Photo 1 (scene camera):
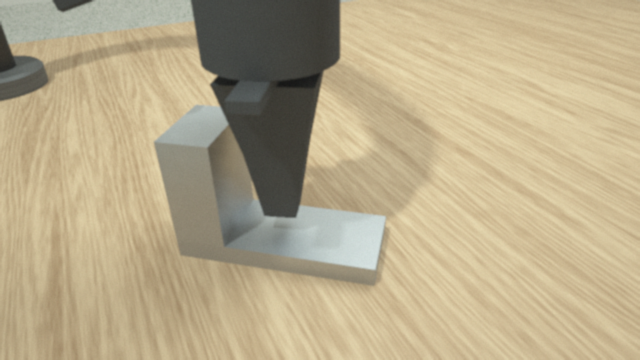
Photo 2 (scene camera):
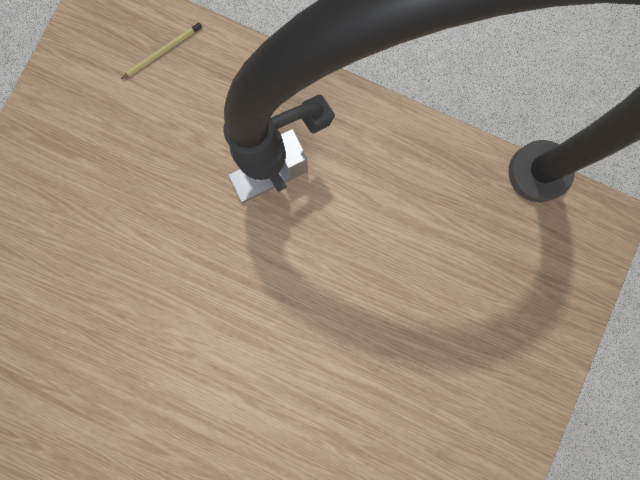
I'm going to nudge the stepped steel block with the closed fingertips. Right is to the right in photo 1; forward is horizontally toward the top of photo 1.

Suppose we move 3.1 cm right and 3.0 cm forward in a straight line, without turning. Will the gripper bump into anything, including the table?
No
